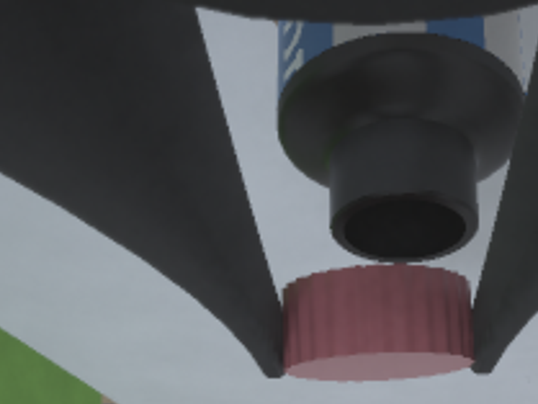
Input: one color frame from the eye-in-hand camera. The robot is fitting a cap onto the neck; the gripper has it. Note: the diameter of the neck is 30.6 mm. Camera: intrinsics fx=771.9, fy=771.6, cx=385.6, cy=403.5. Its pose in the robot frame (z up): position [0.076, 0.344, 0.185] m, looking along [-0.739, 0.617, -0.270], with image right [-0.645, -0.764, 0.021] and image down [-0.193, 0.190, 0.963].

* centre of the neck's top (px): (404, 231)
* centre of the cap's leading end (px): (375, 290)
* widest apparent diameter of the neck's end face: 143 px
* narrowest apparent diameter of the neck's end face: 69 px
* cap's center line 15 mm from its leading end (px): (379, 364)
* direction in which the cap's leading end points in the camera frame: [-0.05, -0.99, 0.10]
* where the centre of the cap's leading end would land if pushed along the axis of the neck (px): (374, 233)
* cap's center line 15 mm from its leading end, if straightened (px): (377, 361)

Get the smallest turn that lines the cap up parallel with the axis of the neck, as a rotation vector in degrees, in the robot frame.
[5, 9, 0]

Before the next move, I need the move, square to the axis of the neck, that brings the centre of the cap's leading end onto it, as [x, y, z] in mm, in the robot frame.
[-3.5, -5.1, 0.0]

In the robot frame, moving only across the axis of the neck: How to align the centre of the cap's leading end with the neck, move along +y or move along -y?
-y

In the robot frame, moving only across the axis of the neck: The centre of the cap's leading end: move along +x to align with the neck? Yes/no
no

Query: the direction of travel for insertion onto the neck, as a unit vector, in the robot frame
[0.00, 0.00, -1.00]

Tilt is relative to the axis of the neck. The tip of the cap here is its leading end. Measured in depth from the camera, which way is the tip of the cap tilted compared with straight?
Toward the camera

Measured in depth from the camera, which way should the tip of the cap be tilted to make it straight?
Away from the camera
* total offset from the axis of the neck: 6.1 mm
